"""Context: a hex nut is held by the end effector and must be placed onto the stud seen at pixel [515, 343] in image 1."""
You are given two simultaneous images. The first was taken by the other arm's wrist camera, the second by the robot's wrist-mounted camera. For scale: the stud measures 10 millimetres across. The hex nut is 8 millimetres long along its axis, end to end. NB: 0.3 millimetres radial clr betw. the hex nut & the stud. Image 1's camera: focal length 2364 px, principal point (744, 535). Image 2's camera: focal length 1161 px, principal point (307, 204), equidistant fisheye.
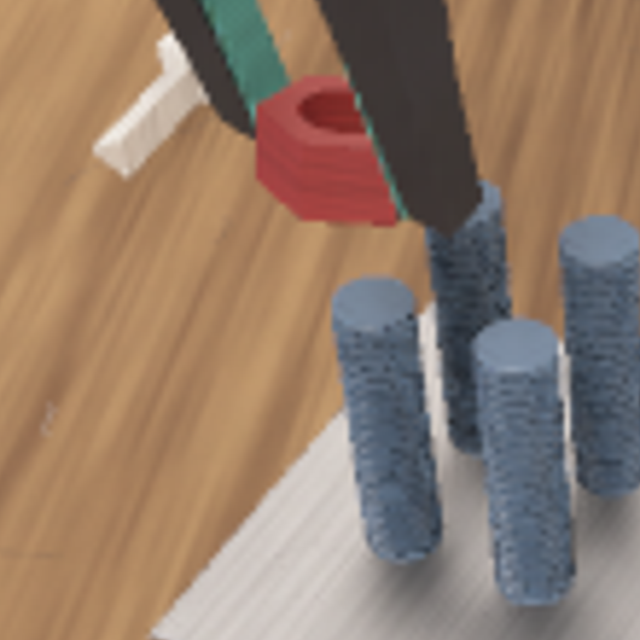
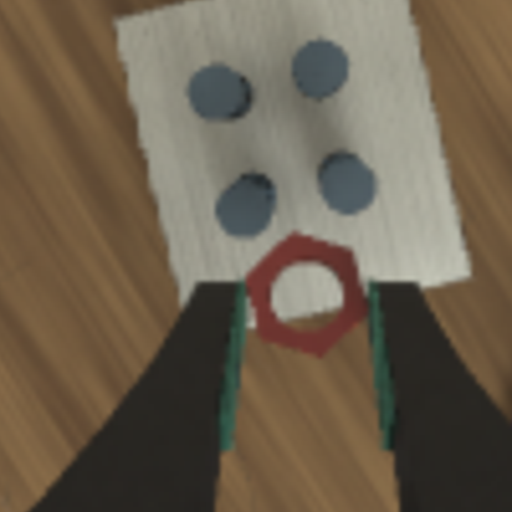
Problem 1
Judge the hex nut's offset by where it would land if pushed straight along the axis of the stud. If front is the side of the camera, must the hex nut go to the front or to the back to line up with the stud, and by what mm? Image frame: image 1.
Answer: To the back, 5 mm.
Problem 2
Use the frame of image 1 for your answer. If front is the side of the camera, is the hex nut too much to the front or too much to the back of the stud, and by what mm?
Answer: Too much to the front, 5 mm.
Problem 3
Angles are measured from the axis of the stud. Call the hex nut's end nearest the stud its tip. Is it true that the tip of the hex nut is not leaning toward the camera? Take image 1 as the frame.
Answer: No
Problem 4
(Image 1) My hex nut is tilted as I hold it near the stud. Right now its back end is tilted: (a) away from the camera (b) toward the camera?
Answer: a
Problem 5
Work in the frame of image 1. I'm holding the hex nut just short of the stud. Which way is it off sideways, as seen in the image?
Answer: Left.
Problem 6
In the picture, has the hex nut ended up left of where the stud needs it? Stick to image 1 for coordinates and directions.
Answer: Yes
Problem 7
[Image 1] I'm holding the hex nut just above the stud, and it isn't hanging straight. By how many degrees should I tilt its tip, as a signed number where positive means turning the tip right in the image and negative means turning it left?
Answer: 9°
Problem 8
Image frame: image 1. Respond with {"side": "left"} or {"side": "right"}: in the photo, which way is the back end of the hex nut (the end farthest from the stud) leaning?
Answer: {"side": "right"}
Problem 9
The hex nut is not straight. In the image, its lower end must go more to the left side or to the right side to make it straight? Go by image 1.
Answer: right
